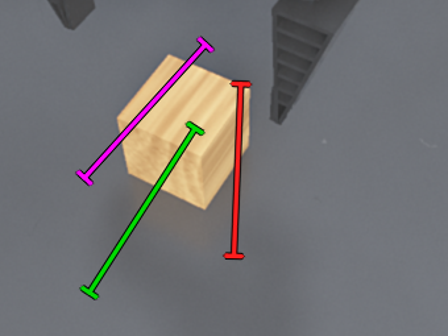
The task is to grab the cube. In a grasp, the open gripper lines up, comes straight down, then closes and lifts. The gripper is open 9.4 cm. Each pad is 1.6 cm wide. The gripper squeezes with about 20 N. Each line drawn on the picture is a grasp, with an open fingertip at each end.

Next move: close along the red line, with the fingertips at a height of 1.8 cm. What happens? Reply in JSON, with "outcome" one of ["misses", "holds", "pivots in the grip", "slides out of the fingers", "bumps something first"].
{"outcome": "slides out of the fingers"}
